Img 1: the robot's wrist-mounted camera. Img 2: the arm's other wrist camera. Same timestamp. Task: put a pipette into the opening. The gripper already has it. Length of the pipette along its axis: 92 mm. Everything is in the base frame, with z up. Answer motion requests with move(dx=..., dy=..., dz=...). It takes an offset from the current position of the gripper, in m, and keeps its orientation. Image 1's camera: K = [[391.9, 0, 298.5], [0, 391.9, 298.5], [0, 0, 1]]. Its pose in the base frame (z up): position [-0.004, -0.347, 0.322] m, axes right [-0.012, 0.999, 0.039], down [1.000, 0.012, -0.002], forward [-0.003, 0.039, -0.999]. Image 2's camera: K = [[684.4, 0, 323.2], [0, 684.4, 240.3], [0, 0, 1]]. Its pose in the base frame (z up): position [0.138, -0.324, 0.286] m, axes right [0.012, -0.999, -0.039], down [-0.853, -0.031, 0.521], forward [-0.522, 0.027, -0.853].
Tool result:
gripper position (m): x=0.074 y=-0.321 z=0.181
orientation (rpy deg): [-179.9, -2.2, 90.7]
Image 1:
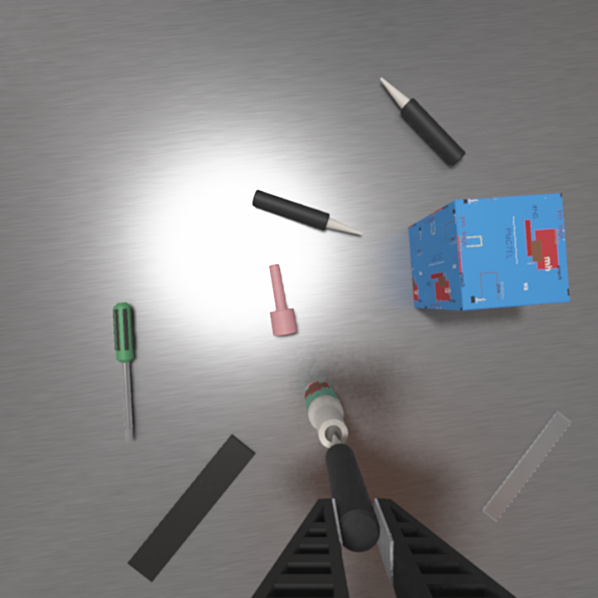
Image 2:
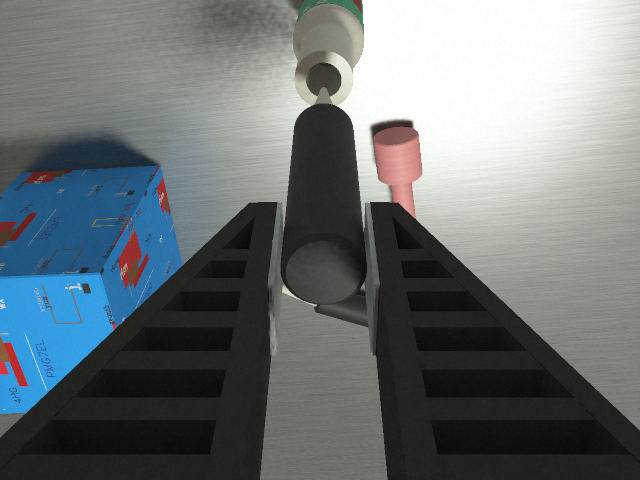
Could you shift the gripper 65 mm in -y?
move(dx=0.000, dy=-0.065, dz=0.000)
